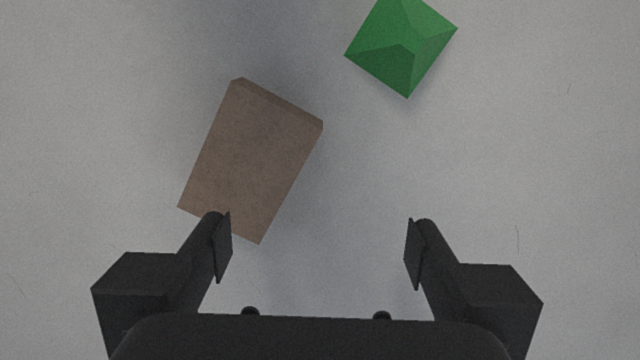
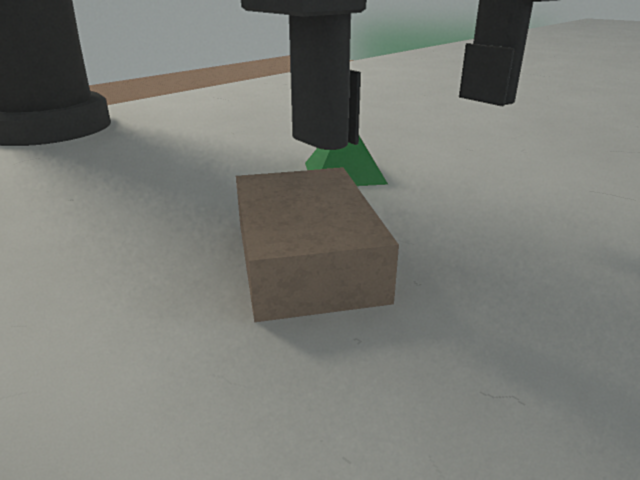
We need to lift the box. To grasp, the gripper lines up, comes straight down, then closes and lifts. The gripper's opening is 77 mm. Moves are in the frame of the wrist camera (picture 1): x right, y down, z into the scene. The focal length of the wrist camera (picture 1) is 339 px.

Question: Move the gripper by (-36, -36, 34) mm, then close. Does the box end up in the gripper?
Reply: Yes.

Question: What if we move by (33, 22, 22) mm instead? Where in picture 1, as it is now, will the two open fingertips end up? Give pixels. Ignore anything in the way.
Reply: (307, 269) and (459, 274)

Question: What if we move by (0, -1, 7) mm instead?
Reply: (235, 227) and (401, 233)
